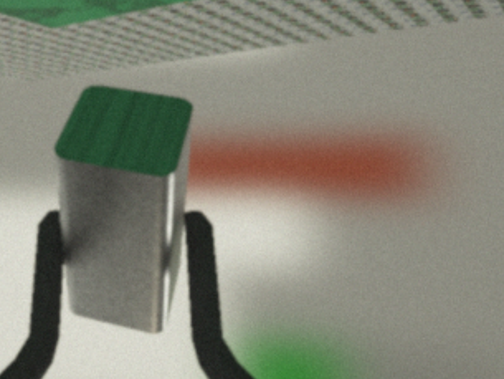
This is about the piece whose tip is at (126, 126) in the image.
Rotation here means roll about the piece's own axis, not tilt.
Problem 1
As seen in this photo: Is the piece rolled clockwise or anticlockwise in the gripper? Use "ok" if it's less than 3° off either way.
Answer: clockwise
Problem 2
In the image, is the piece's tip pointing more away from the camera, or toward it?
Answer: toward
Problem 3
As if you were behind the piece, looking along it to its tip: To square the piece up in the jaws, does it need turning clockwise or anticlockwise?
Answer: clockwise
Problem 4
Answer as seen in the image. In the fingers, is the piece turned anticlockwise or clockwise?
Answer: clockwise
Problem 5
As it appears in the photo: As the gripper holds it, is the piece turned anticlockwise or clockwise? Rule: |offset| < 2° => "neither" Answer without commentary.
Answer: clockwise
